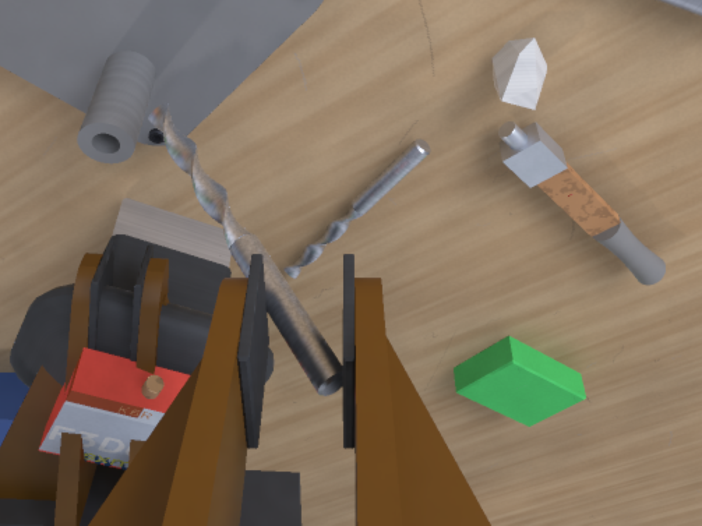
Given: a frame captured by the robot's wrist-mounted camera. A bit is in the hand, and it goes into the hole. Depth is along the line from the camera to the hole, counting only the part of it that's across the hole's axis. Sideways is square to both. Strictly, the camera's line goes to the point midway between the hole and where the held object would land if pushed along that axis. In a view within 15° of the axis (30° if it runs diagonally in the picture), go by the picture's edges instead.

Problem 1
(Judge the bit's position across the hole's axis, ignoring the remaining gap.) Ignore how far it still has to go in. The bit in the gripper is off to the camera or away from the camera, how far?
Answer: To the camera, 16.5 mm.
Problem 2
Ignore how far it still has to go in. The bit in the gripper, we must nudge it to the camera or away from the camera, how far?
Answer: Away from the camera, 16.5 mm.
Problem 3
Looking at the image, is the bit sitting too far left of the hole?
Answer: No
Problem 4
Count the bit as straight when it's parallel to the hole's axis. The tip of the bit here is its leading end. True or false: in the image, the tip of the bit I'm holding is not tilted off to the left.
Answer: False
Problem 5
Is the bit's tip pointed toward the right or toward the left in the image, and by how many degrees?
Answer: Toward the left, 31°
